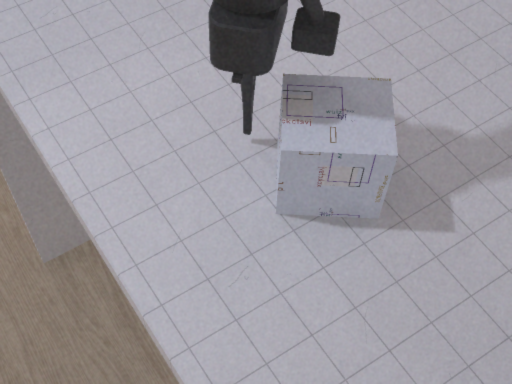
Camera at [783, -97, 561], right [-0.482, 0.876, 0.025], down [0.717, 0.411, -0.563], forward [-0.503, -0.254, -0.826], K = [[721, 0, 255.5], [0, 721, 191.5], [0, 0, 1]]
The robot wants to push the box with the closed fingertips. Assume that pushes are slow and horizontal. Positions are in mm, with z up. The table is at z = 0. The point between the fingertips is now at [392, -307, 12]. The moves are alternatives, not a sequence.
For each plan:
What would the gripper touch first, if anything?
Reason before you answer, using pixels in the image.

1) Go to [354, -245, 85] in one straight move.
Path of the gripper's tip: [247, 132] to [329, 80]
Height above the table: 12 mm to 85 mm
After 37 mm, a finger hits the box at [283, 74].
Answer: The box

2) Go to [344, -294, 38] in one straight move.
Path of the gripper's tip: [247, 132] to [283, 87]
Height above the table: 12 mm to 38 mm
Nothing is in the way.
Answer: Nothing

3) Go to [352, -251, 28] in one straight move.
Path of the gripper's tip: [247, 132] to [318, 116]
Height above the table: 12 mm to 28 mm
After 27 mm, a finger hits the box at [283, 73].
Answer: The box
